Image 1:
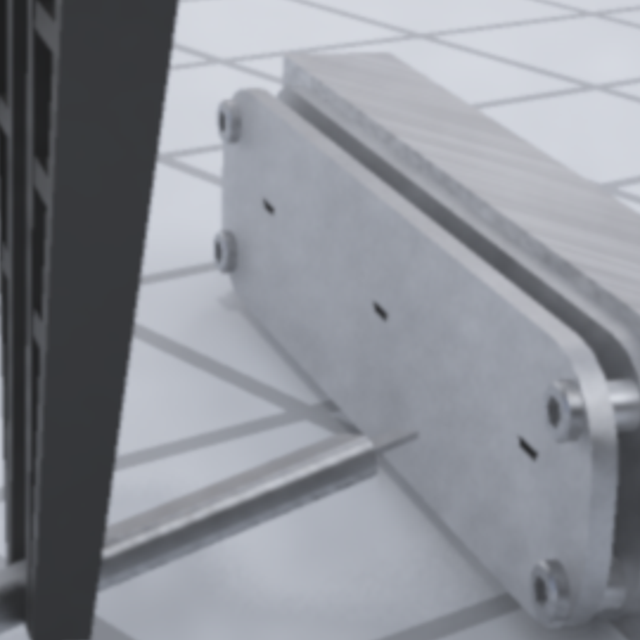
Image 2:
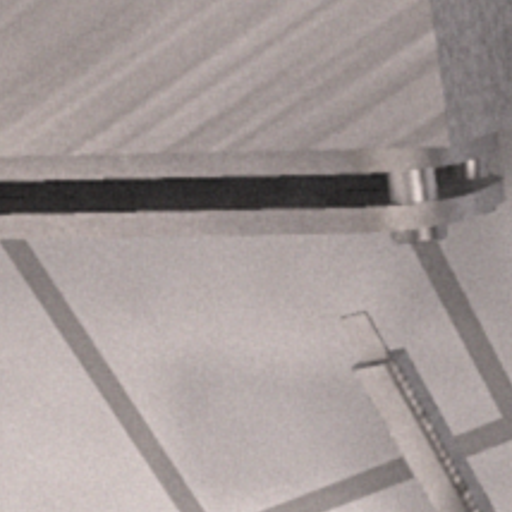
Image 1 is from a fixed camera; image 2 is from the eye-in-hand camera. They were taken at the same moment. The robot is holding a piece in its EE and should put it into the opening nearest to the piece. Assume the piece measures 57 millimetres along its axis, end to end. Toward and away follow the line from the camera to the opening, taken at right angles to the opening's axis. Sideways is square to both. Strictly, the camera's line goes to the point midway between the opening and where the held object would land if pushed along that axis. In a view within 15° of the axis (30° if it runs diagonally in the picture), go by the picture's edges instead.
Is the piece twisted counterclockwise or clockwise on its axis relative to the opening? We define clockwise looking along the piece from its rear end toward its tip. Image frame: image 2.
counterclockwise
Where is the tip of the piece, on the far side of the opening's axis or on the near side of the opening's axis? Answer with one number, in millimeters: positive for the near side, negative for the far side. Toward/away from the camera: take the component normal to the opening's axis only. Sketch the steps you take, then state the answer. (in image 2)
Image 2: tip at [353, 314], opening at [364, 213]
Image 1: tip at [407, 433], opening at [527, 449]
Let g be the gap along the axis, d the offset away from image 2's camera, and s the offset to the right in image 2
s ≈ -3.2 mm
In image 2 it looks 11.7 mm out along the axis: 0.99 g - 0.14 d = 11.7
In image 1 it looks -2.7 mm across the axis (down is positive): 0.66 d + 0.75 s = -2.7
Solving: g = 11.8 mm, d = -0.5 mm
Final answer: 0.5
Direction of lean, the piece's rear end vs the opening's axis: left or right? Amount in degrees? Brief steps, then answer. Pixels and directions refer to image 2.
Tip at [353, 314]
20 mm back along its center line: [431, 451]
If it were straight, that would be at [380, 467]
The difference has a component of 52.5 px right
At about 8.3 px/mm, that's 52.5 / 8.3 = 6.3 mm
Its rear end leans asin(6.3 / 20) = 18° that way, so its tip points left
Final answer: right, 18 degrees
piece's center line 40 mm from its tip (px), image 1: [41, 584]
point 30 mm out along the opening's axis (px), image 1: [233, 479]
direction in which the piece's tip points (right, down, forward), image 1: [0.75, -0.27, 0.60]
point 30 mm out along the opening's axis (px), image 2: [404, 449]
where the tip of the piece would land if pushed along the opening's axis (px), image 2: [335, 216]
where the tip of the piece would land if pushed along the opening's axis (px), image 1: [518, 422]
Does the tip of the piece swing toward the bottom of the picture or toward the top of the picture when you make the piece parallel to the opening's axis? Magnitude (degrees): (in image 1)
down, 14 degrees
